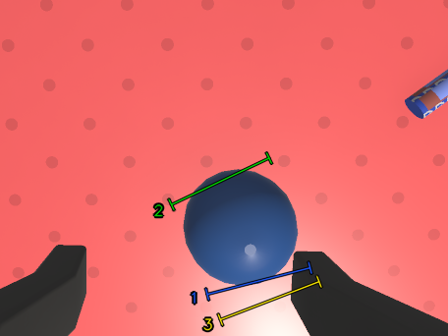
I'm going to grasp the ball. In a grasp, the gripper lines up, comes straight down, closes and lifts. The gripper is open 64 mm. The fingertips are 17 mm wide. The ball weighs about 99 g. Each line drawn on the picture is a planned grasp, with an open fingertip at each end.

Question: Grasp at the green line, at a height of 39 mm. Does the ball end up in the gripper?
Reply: No
